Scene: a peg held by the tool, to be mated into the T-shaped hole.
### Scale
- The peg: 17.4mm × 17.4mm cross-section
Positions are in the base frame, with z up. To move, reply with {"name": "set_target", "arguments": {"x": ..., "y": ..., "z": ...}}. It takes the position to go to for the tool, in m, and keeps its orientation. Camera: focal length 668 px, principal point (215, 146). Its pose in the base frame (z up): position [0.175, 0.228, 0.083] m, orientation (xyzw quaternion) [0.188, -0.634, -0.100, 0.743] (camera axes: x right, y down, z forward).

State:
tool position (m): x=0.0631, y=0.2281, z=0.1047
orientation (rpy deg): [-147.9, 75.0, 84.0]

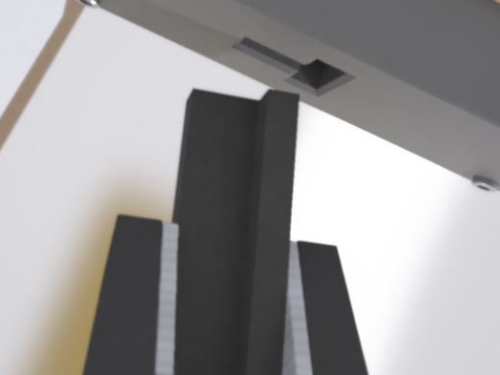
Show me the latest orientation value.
[-147.9, 75.0, 84.0]
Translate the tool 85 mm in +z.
{"name": "set_target", "arguments": {"x": 0.0631, "y": 0.2281, "z": 0.1897}}
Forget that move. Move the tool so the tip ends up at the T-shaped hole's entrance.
{"name": "set_target", "arguments": {"x": 0.0667, "y": 0.2190, "z": 0.1096}}
